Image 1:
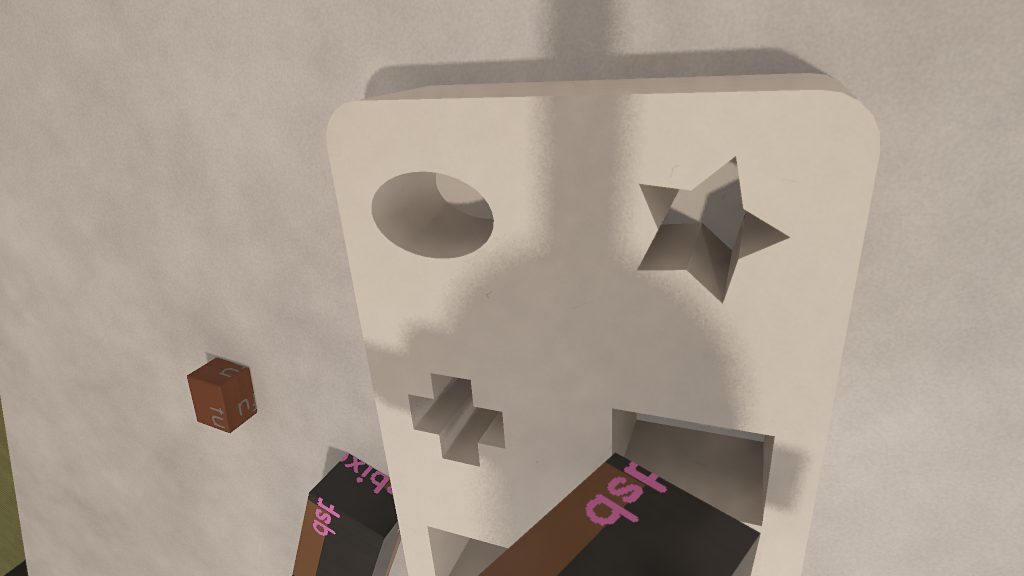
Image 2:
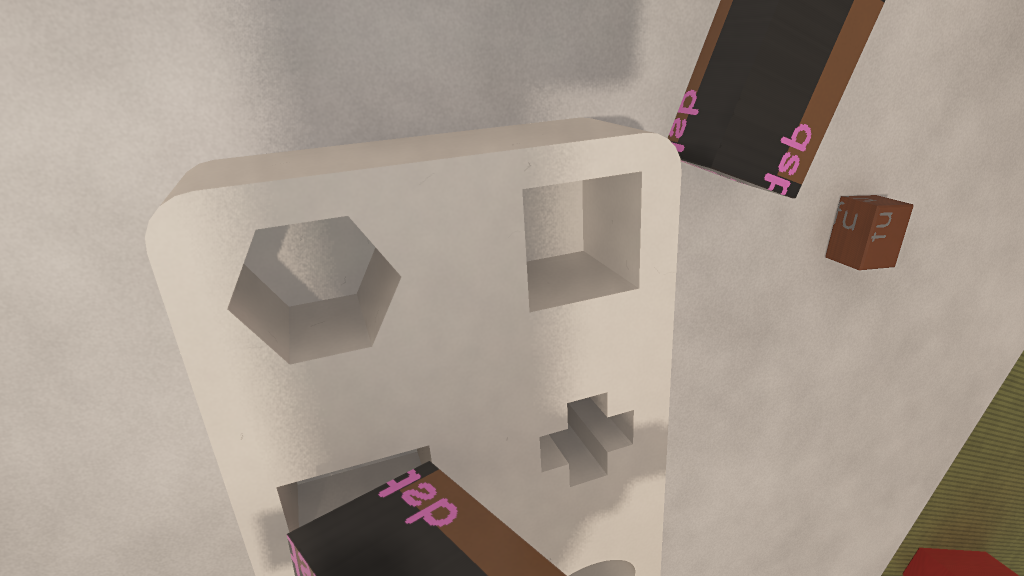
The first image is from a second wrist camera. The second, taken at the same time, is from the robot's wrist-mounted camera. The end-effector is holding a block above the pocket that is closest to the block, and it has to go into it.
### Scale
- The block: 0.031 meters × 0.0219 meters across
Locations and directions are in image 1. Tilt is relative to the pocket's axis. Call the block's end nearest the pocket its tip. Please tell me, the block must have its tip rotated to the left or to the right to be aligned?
To the left.
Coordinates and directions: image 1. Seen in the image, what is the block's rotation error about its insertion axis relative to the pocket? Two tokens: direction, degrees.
clockwise 3.6
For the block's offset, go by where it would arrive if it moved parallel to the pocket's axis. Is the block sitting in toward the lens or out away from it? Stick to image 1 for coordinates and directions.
out
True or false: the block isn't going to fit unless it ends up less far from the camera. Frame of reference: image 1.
True
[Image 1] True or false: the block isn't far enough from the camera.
False
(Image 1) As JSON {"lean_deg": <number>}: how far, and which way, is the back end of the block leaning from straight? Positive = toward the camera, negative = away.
{"lean_deg": -2.0}
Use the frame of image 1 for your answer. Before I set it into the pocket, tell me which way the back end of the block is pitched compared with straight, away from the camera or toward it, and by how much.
Away from the camera by 2.0°
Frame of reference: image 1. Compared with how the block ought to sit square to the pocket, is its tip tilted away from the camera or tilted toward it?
Toward it
